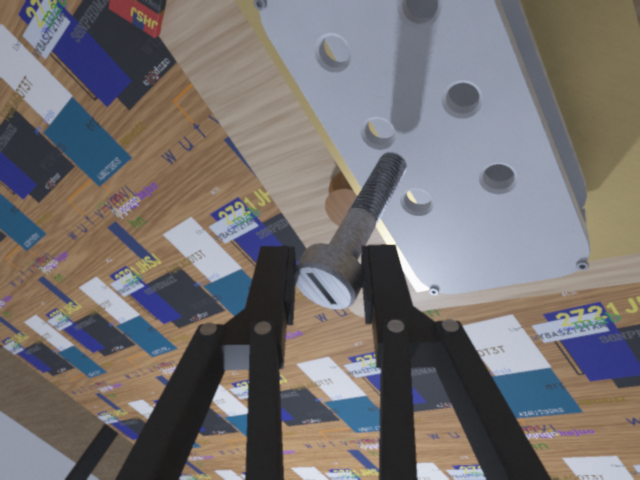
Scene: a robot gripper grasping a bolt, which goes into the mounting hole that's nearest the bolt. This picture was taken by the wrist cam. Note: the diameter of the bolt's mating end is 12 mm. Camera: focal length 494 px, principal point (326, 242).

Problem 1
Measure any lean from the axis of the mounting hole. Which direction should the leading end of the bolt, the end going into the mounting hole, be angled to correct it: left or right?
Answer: left

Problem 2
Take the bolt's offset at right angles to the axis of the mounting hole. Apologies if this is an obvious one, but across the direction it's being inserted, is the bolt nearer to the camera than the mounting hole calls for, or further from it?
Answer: further

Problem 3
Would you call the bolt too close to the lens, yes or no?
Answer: No

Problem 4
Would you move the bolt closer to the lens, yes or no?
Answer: Yes

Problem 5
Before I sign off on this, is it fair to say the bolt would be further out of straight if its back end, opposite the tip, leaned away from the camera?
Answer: Yes

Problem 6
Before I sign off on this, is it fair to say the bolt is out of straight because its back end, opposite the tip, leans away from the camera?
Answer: Yes

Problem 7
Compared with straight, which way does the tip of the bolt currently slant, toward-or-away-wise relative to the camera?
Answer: Toward the camera

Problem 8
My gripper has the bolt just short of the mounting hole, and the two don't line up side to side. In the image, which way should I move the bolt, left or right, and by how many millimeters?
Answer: Left, 11 mm

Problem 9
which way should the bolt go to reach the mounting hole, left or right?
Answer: left

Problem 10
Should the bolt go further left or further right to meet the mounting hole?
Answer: left
